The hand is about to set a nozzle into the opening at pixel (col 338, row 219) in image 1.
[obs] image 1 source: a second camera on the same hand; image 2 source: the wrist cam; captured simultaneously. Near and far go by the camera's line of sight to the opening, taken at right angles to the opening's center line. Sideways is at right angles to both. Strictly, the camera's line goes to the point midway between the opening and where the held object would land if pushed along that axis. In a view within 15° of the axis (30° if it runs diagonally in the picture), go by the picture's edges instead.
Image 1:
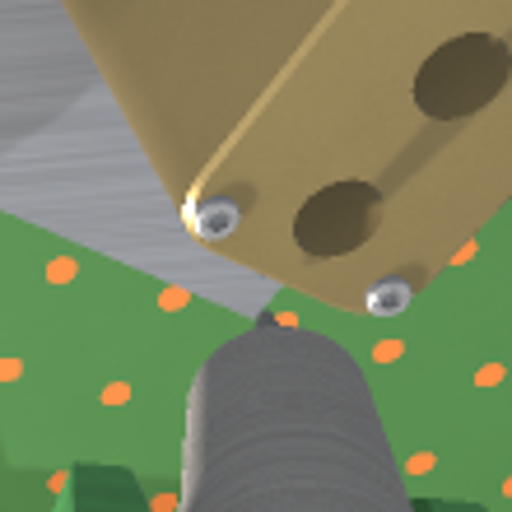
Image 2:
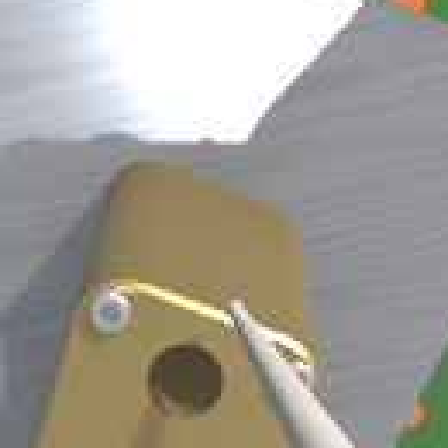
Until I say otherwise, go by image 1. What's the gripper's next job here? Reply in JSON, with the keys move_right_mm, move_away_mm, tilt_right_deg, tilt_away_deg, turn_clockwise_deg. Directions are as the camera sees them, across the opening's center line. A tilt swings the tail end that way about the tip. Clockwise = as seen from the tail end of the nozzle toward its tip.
{"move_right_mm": 15.0, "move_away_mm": -4.6, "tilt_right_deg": 3, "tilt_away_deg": 31, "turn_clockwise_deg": 0}
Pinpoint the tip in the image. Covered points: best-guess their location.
(265, 317)
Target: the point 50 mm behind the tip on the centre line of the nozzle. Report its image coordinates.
(276, 403)
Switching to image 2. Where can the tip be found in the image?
(233, 306)
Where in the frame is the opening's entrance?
(185, 382)
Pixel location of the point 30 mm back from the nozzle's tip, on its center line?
(315, 440)
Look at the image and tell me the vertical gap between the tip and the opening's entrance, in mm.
5.0 mm
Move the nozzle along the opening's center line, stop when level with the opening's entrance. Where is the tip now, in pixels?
(233, 295)
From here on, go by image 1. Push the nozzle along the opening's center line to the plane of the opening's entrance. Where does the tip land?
(254, 297)
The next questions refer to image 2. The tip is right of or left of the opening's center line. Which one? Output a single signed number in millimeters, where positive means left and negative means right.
-7.4
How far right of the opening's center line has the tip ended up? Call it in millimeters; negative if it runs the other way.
7.4
